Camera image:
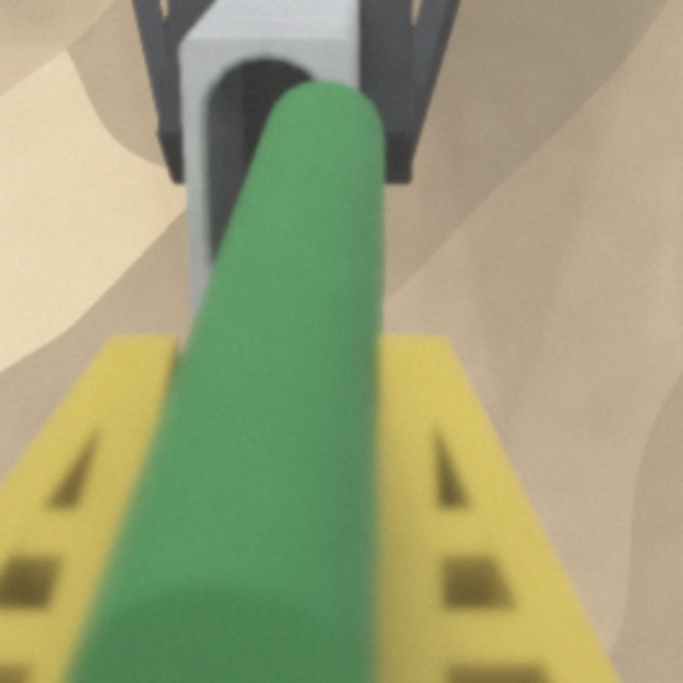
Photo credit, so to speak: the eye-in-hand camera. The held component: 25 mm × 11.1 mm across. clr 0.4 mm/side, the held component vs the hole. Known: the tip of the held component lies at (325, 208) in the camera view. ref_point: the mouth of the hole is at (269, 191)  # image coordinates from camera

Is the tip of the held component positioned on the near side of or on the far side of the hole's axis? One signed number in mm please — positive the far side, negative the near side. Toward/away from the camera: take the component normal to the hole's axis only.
0.2

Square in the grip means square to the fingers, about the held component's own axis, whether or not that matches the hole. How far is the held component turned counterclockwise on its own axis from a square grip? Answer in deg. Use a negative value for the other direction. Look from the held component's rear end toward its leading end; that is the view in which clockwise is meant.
0.0

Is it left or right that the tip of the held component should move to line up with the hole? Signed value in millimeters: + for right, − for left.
-5.7

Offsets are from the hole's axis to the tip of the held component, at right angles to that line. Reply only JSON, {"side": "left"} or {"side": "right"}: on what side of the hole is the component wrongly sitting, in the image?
{"side": "right"}

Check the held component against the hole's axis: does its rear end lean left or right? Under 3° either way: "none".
none
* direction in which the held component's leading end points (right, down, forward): [0.00, -0.28, 0.96]
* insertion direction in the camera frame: [0.00, -0.28, 0.96]
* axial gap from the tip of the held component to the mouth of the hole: 0.7 mm
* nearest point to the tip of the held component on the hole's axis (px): (268, 193)
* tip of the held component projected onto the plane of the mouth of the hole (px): (326, 206)
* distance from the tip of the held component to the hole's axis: 5.7 mm
